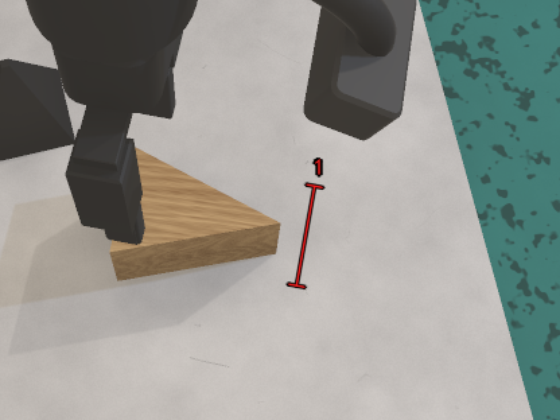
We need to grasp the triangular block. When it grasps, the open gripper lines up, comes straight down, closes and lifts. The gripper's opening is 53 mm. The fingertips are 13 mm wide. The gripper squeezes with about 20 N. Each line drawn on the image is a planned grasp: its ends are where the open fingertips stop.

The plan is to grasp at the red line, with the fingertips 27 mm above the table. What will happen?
The fingers miss it, and close on air.
